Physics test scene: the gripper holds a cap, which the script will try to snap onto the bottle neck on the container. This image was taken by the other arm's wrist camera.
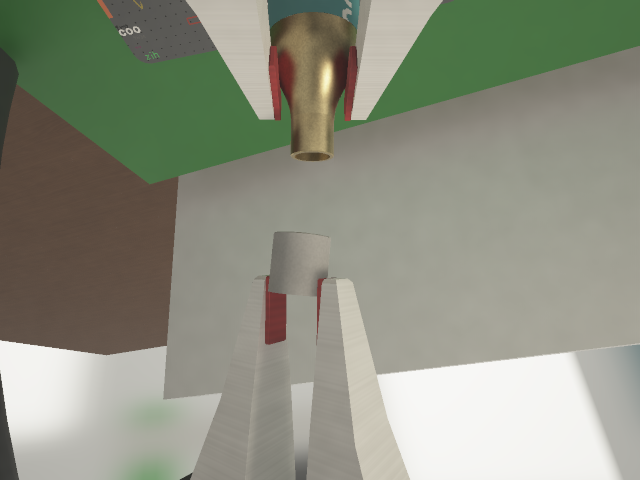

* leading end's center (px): x=302, y=235
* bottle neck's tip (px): x=312, y=156
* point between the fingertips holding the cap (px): x=301, y=276
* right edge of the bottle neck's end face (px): x=333, y=157
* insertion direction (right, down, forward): [0.01, -1.00, 0.02]
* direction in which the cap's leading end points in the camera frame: [0.09, -0.99, 0.09]
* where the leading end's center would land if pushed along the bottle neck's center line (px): x=303, y=156
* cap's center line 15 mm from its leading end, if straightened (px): x=302, y=281
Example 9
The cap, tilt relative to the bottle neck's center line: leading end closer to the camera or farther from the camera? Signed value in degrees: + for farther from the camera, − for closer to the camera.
+4
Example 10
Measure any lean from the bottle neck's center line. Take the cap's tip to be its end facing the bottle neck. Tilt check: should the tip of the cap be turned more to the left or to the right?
left
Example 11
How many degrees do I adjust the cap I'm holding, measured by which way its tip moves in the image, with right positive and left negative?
-5°
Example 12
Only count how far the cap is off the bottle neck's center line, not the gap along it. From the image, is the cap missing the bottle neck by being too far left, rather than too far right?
Yes
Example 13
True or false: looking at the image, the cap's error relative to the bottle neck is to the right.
False
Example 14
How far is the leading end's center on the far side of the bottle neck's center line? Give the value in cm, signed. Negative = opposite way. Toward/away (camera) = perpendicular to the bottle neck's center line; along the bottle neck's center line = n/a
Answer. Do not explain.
-0.02
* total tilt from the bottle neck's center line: 6 degrees
